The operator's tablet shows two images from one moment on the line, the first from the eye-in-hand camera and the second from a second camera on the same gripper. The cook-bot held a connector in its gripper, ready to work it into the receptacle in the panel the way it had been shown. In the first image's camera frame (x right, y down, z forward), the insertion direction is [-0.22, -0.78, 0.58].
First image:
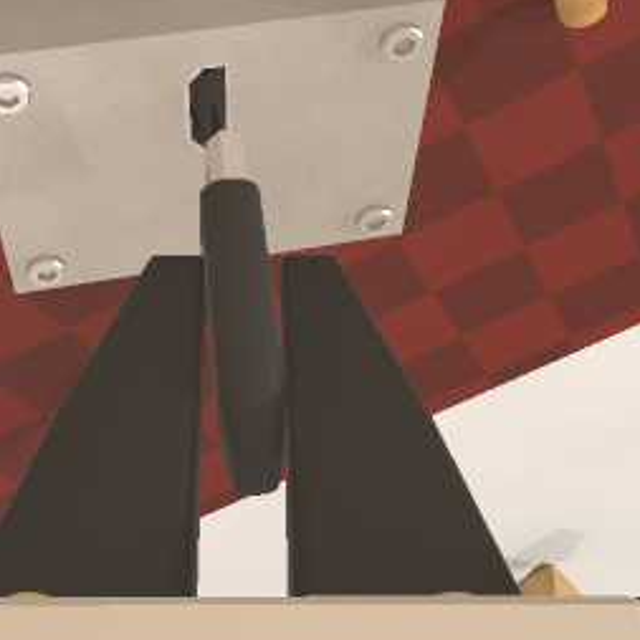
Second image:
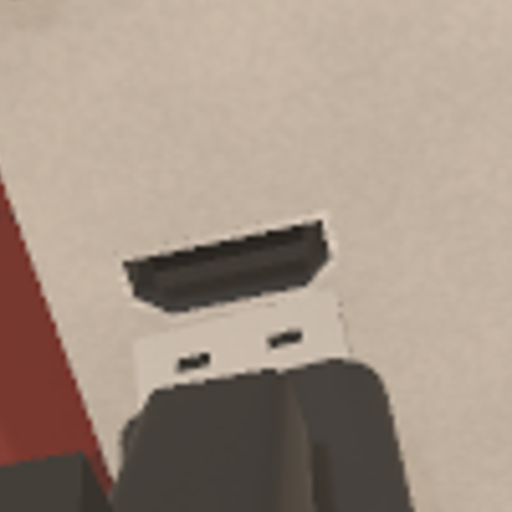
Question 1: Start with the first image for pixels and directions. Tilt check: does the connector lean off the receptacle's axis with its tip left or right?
Right
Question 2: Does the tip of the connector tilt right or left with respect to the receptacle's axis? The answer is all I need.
Right
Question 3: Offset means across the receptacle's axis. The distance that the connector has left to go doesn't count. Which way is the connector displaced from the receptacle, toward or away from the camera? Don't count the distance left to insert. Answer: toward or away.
away
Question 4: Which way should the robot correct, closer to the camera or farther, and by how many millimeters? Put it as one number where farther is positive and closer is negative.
-1.2 mm
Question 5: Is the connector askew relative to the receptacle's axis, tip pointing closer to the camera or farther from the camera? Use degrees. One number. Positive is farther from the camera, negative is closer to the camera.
-4
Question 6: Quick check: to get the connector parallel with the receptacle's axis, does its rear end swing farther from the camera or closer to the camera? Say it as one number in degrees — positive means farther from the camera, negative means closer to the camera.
-4
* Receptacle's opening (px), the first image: (208, 109)
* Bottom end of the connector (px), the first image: (222, 164)
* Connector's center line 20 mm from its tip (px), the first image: (237, 290)
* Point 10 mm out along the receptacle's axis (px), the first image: (222, 160)
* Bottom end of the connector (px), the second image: (241, 337)
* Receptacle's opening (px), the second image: (230, 271)
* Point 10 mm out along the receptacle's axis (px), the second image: (225, 346)
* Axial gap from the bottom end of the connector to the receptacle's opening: 9.6 mm
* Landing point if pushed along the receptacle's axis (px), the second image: (245, 265)
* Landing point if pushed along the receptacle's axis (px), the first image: (209, 116)
